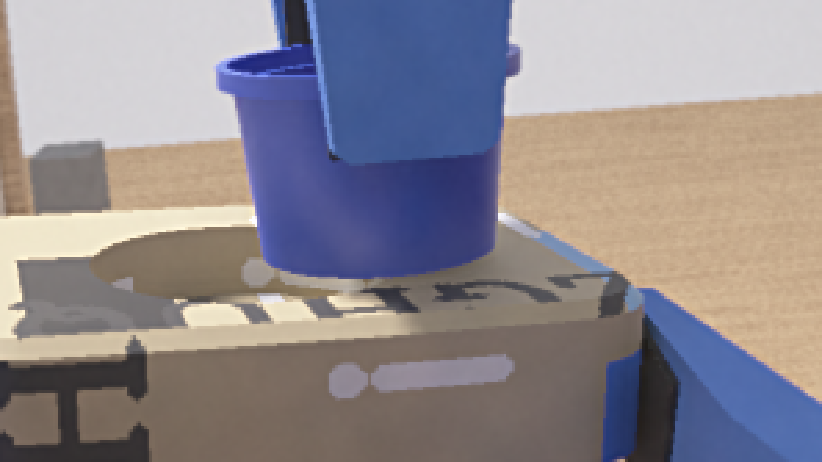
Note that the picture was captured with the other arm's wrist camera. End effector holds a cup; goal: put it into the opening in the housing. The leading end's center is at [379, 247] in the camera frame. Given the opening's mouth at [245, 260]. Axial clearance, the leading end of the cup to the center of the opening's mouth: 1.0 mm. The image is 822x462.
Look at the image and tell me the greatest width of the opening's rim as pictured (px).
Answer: 313 px
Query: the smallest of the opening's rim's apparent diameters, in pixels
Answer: 77 px
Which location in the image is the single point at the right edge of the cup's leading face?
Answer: [495, 239]
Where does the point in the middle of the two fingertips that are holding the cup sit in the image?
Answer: [381, 126]
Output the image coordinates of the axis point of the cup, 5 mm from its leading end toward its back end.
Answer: [376, 198]
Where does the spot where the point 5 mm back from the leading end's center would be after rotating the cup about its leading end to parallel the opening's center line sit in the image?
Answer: [379, 198]
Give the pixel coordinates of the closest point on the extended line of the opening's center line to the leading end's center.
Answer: [245, 250]
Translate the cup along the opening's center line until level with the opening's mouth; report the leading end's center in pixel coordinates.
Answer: [379, 256]
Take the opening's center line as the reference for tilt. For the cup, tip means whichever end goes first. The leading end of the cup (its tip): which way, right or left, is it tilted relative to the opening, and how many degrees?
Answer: Right, 4°
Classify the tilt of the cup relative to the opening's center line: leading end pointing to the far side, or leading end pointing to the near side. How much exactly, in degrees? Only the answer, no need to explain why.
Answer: Far side, 1°
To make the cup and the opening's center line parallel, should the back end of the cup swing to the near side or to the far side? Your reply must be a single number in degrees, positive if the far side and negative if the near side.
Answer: 1
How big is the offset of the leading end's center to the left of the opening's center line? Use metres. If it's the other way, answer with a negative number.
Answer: -0.0133
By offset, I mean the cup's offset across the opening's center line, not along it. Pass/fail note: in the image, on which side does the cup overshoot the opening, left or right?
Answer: Right
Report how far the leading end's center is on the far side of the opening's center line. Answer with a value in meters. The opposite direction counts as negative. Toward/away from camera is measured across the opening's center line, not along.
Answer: 0.0017
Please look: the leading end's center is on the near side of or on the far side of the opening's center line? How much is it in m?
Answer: Far side, 0.0017 m
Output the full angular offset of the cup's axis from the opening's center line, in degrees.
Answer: 4°
